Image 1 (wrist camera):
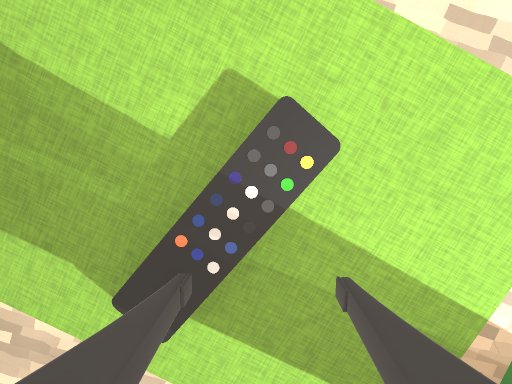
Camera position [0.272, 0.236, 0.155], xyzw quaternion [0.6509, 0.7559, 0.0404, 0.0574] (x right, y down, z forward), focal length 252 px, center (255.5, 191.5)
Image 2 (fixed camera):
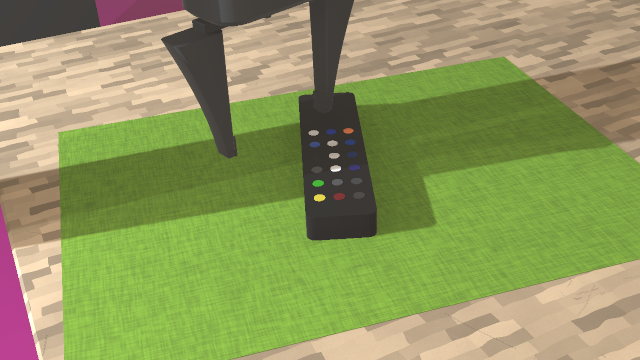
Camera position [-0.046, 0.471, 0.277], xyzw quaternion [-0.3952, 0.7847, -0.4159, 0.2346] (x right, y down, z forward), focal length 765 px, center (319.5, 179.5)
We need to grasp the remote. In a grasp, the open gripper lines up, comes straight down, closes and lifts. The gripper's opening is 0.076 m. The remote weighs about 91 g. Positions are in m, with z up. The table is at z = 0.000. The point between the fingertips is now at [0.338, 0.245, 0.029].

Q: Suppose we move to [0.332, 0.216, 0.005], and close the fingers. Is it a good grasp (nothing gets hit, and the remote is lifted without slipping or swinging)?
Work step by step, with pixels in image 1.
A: Open fingertips: [158, 246] and [279, 249]
Their height above the table: 0.005 m
Way in: a finger hits the remote at [147, 262].
Answer: No

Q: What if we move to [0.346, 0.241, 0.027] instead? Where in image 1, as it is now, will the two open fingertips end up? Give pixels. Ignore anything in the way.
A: [184, 292] and [323, 295]

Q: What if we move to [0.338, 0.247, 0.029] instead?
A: [195, 283] and [339, 286]
